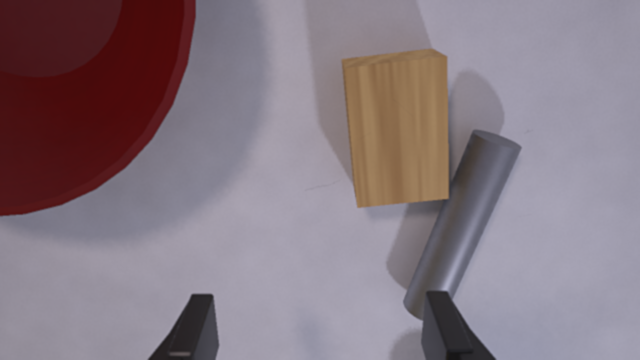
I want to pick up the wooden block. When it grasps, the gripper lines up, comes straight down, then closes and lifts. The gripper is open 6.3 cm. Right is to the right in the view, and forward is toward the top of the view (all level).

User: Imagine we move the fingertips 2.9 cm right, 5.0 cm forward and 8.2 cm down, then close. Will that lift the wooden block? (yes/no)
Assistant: yes
